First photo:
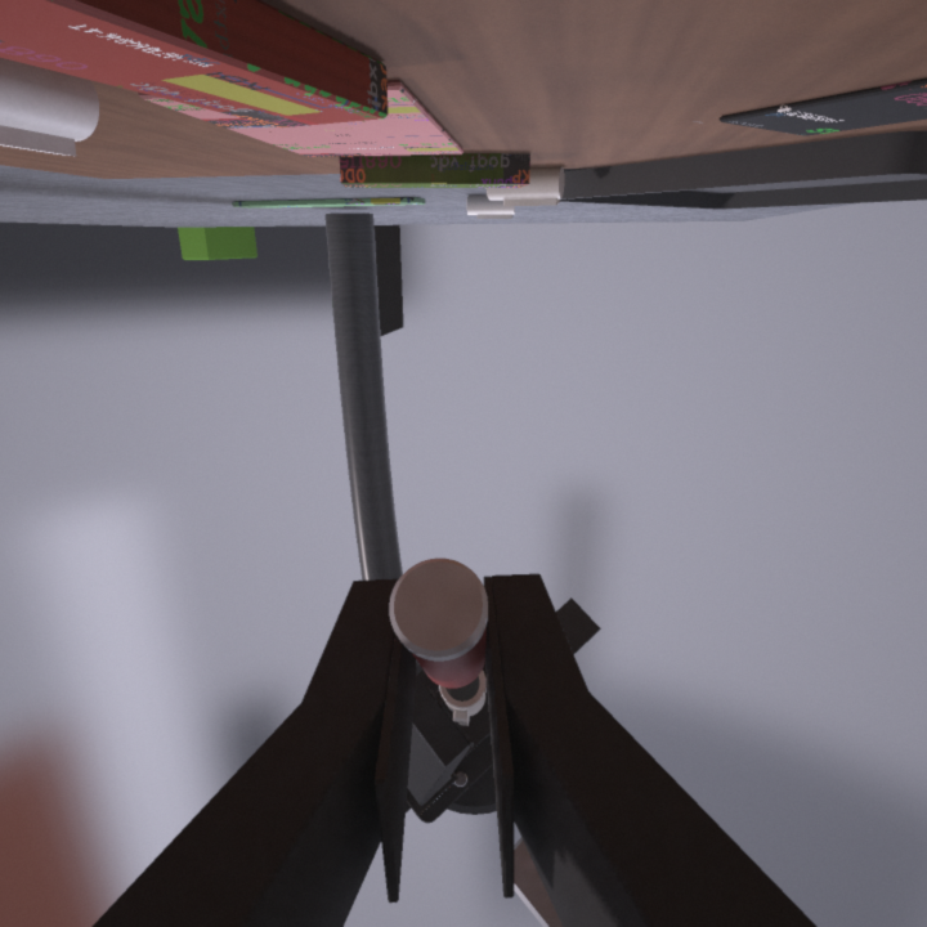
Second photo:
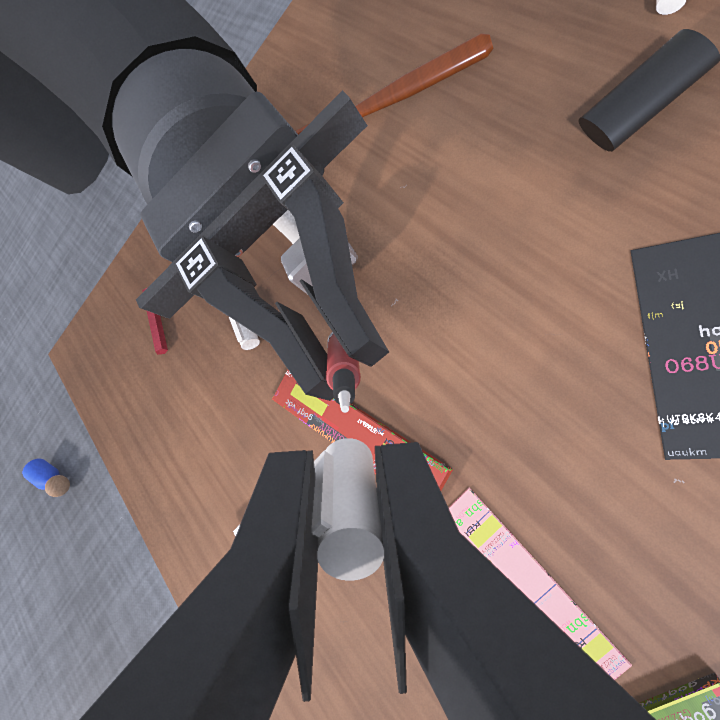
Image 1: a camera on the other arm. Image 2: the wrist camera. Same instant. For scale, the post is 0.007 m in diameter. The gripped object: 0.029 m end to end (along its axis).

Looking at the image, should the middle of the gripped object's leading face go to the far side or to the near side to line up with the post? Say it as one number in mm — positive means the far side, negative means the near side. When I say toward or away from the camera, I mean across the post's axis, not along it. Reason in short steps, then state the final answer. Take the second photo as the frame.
Leading end at x=347, y=459, post at x=345, y=409
Gap along the axis ≈ 24.6 mm
Pushed straight on, it lands at x=345, y=409
Its miss has a component of 0.7 px to the far side
Scale that way ≈ 3.26 px/mm
Offset = 0.7 / 3.26 = 0.2 mm
Answer: -0.2
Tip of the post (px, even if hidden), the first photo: x=458, y=670
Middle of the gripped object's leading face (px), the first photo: x=462, y=682
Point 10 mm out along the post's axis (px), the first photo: x=460, y=676
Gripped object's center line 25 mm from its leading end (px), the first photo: x=465, y=693
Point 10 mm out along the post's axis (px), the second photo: x=345, y=426
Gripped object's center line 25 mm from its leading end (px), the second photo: x=350, y=537
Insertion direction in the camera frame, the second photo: [-0.05, -0.36, 0.93]
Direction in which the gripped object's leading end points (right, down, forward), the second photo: [-0.04, -0.36, 0.93]
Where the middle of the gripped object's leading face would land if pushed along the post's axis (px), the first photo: x=458, y=669
